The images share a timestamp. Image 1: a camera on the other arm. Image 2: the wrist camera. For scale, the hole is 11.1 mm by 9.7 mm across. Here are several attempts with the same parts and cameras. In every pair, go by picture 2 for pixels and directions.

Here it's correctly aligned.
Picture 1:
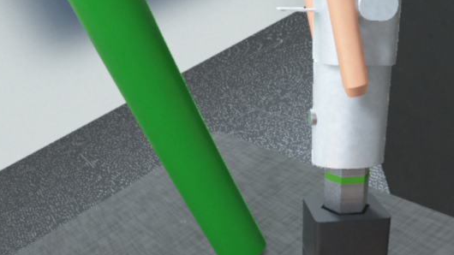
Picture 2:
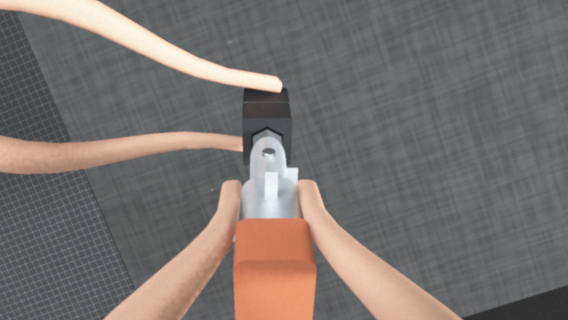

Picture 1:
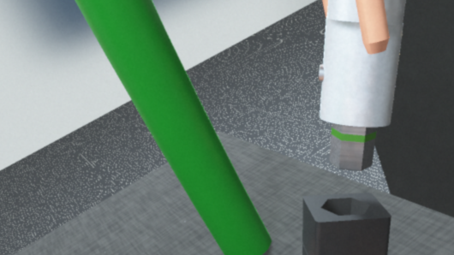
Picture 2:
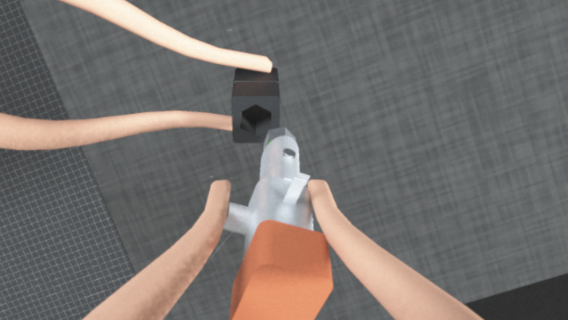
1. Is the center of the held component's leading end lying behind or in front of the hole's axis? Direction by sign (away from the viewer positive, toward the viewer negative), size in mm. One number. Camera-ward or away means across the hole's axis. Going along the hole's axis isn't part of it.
3.0
